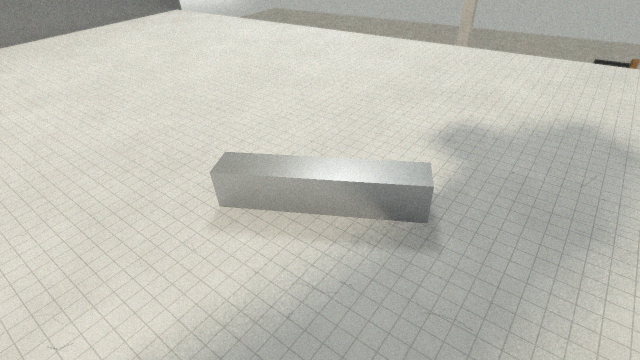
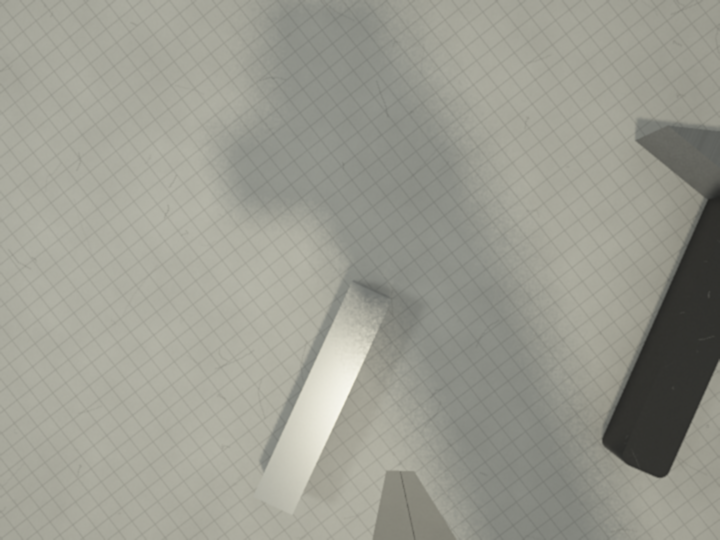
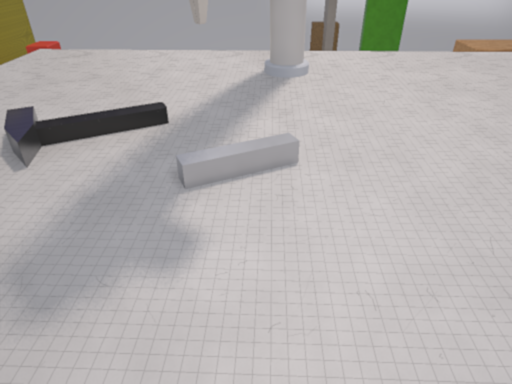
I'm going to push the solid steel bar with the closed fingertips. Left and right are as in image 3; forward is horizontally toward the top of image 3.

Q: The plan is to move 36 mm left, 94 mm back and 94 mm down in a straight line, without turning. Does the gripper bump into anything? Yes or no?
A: No
